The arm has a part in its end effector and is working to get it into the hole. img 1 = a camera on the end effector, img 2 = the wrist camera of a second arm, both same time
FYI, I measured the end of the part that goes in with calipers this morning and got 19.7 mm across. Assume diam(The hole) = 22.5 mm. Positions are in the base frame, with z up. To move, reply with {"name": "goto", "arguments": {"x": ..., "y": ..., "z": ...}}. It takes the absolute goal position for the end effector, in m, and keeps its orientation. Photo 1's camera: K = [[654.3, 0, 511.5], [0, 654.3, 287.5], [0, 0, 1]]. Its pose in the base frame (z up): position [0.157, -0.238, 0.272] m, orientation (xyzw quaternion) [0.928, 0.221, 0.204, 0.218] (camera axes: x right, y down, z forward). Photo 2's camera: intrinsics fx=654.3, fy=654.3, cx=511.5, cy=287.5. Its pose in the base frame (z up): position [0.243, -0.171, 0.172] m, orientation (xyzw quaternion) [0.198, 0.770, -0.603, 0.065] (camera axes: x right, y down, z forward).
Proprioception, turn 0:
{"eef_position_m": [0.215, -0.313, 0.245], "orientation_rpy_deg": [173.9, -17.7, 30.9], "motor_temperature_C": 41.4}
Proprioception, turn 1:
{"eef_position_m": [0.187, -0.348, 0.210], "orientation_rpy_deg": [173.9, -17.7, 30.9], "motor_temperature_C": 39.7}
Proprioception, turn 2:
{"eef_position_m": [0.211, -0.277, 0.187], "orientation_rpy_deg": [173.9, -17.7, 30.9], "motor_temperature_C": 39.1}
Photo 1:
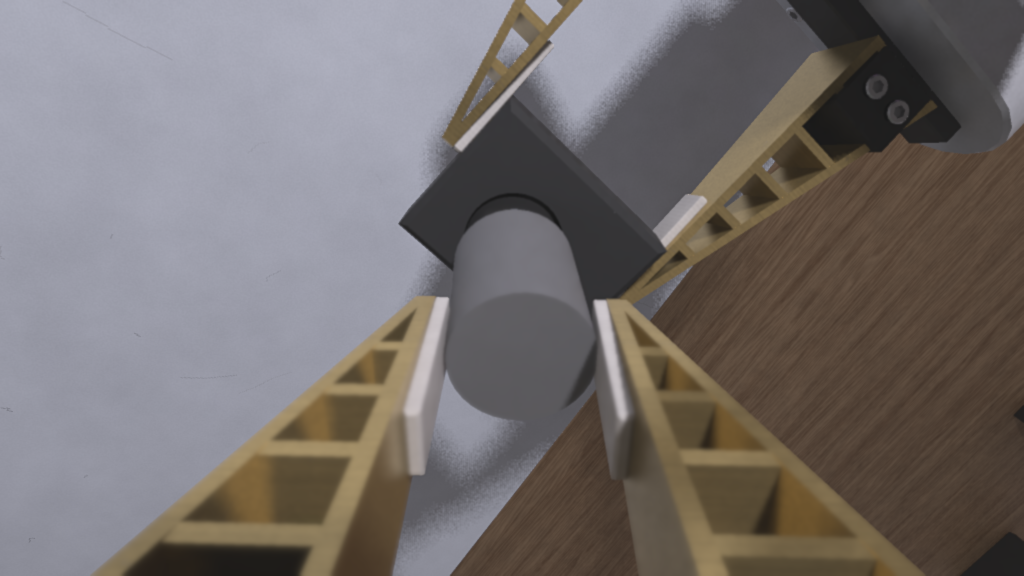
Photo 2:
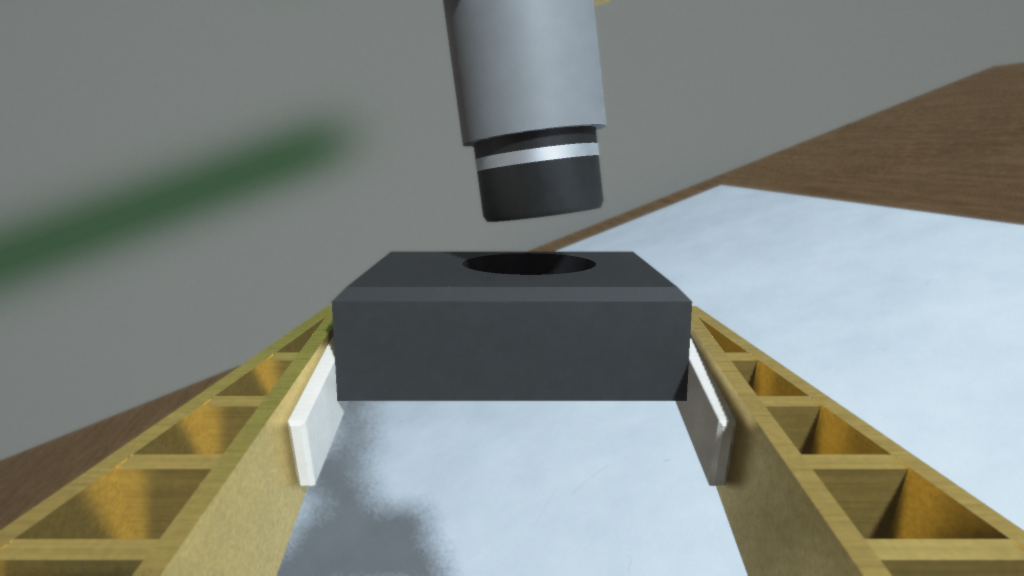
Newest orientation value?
[173.9, -17.7, 30.9]
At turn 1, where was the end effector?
[0.187, -0.348, 0.210]
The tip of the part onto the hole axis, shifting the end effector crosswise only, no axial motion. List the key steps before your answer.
Now at [0.211, -0.277, 0.187]
Move by [0.002, -0.002, 0.001]
x: 0.211 + 0.002 = 0.213
y: -0.277 - 0.002 = -0.279
z: 0.187 + 0.001 = 0.188
Final answer: {"name": "goto", "arguments": {"x": 0.213, "y": -0.279, "z": 0.188}}
